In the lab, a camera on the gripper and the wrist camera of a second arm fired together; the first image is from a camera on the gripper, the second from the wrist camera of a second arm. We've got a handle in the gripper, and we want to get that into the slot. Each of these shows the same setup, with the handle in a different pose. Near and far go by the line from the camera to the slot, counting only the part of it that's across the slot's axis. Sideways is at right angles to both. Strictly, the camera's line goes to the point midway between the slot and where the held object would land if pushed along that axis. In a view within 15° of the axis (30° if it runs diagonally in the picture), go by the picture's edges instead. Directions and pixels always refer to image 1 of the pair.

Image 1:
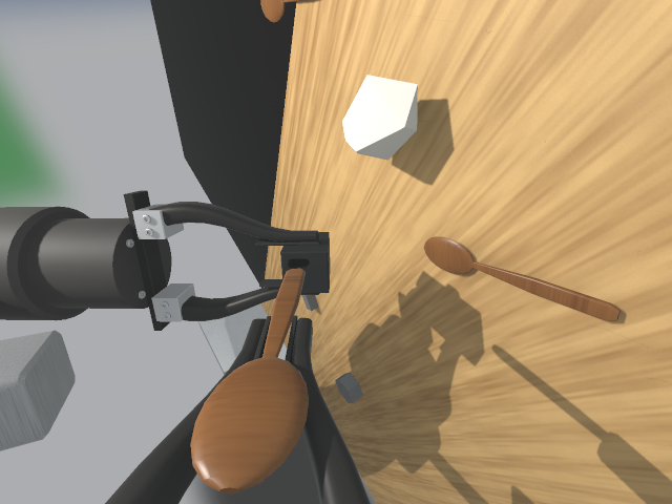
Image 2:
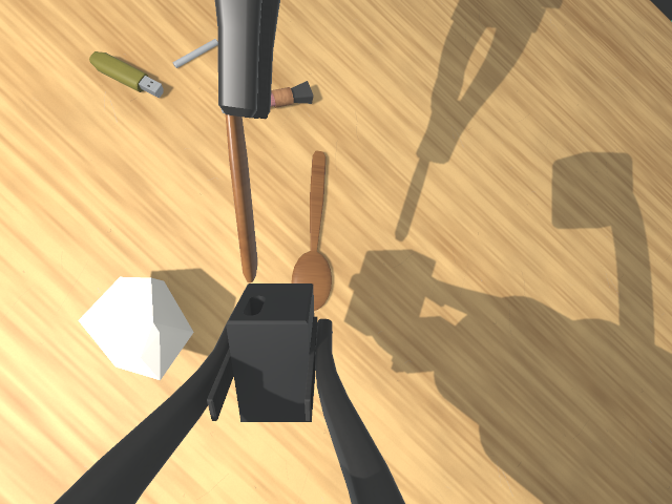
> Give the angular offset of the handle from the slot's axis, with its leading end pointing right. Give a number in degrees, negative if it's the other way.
0.0
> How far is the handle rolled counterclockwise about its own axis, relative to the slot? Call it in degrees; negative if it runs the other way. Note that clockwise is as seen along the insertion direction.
0.0
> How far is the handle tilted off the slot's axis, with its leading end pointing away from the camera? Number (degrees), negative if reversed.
0.0
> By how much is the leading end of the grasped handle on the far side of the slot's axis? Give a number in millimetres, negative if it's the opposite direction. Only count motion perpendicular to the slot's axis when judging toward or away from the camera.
0
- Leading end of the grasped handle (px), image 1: (296, 270)
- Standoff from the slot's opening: 10 mm

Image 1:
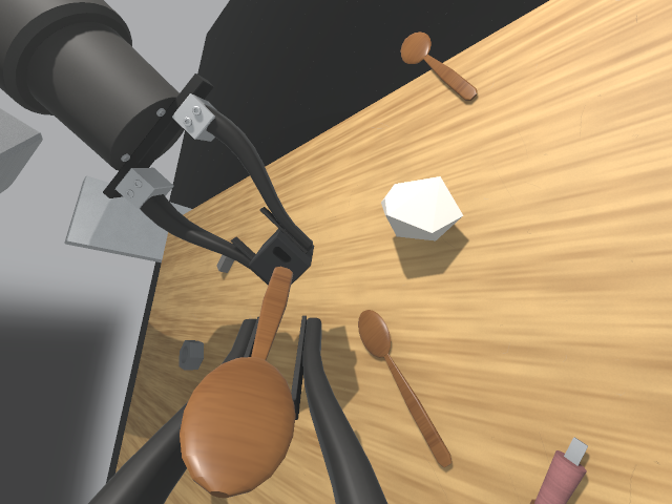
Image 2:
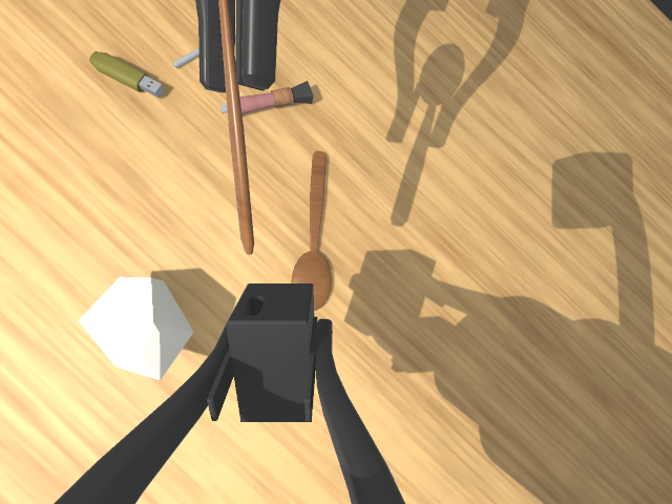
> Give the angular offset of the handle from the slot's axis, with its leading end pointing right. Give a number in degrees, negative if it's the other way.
-2.0
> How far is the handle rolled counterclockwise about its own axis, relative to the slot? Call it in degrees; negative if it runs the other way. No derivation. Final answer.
+25.0
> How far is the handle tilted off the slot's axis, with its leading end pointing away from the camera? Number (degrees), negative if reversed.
-0.7
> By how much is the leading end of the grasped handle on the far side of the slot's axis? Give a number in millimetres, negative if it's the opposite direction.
0
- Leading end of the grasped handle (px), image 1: (284, 269)
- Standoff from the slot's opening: 18 mm

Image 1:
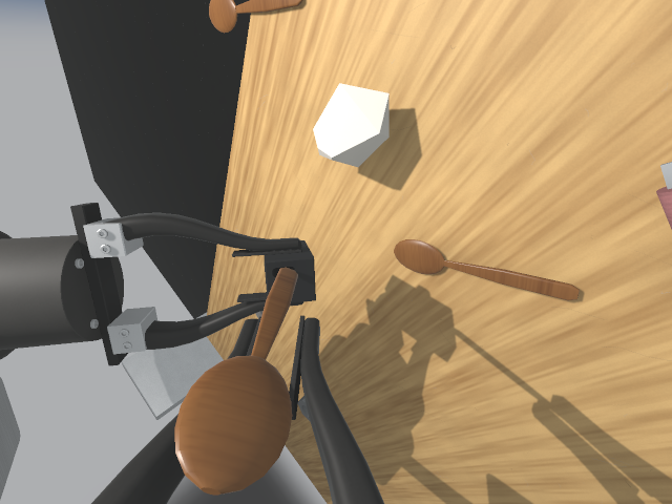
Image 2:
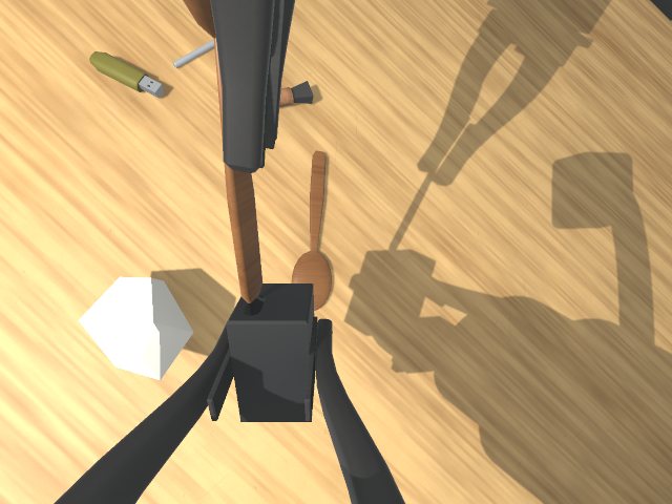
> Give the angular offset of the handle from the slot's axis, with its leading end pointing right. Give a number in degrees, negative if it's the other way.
+12.6
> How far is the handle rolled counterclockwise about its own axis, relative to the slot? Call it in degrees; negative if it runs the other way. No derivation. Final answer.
-22.2
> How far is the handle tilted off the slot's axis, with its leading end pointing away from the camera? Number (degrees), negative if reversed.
-1.4
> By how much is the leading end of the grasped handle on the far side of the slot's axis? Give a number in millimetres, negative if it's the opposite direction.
-1
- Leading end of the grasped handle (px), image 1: (289, 270)
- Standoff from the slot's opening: 1 mm

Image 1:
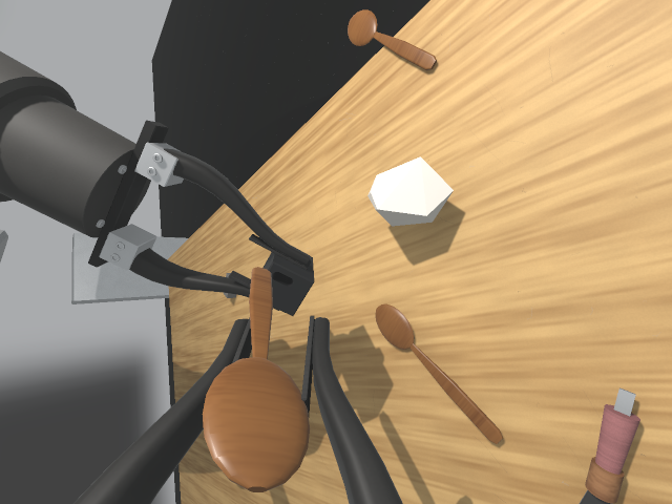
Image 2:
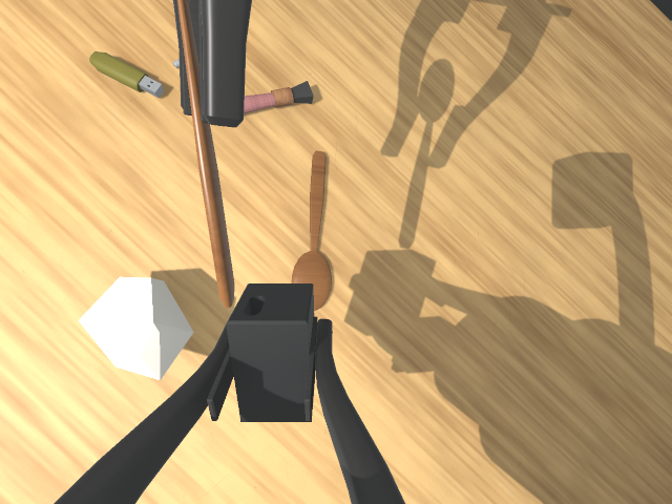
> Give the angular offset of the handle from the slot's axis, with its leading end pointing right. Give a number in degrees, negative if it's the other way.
-6.5
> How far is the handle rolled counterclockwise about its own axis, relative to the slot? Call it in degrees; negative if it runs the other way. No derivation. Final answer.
+9.0
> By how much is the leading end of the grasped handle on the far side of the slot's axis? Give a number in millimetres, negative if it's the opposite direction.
-7
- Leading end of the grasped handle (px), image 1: (261, 269)
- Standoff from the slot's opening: 9 mm

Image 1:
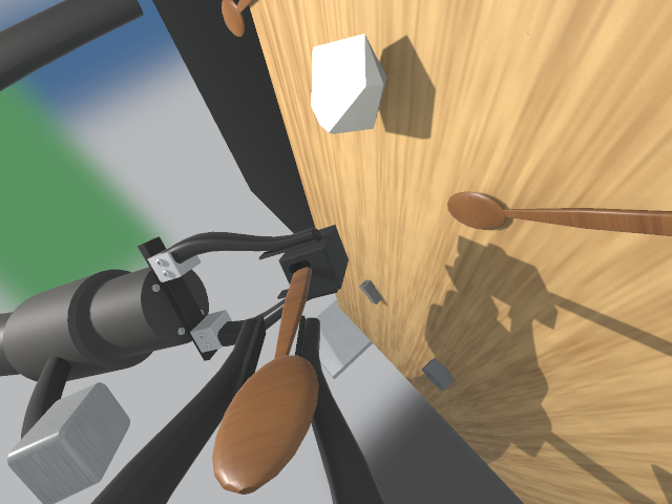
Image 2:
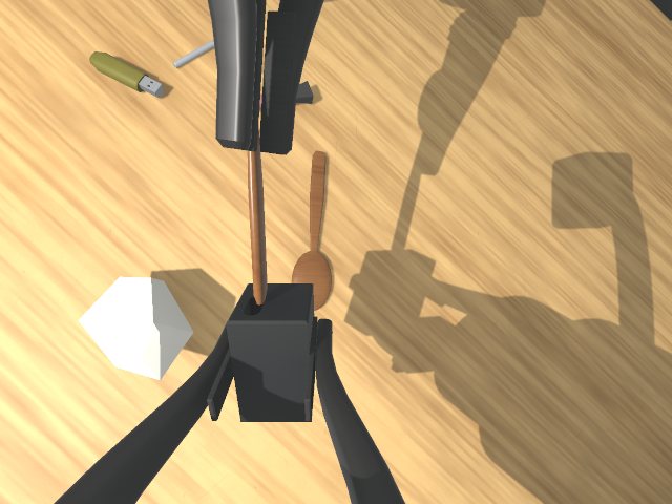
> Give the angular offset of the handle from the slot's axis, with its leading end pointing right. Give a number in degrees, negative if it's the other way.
-5.8
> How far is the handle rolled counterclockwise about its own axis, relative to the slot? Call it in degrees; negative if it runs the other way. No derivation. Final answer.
+0.8
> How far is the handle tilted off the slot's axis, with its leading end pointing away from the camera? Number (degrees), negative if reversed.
+6.1
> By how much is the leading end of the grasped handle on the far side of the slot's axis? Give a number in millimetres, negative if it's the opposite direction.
0
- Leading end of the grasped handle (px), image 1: (303, 270)
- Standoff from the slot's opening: 1 mm

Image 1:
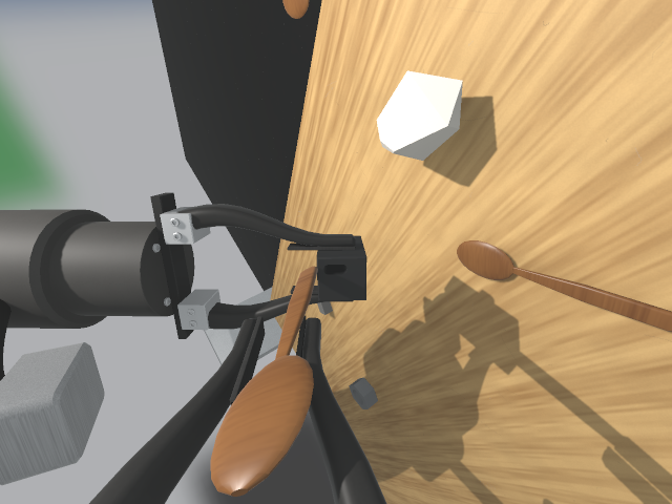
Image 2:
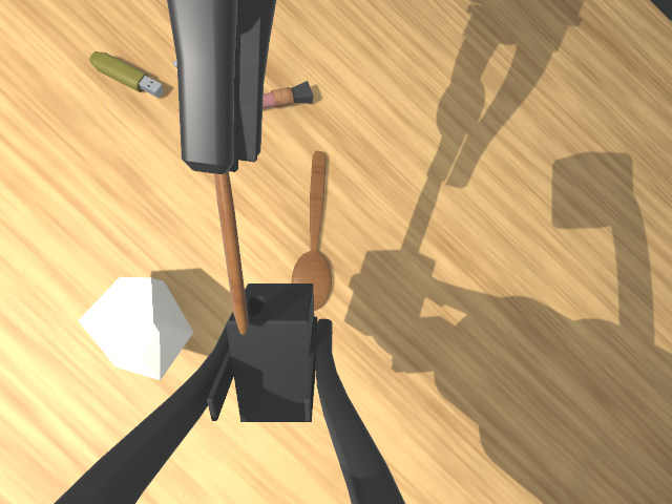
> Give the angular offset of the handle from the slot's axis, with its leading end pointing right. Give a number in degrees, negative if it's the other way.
+2.5
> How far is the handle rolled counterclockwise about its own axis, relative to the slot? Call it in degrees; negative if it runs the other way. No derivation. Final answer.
+25.6
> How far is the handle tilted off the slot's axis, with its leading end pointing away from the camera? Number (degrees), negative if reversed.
-1.0
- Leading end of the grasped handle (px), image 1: (309, 269)
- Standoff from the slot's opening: 0 mm
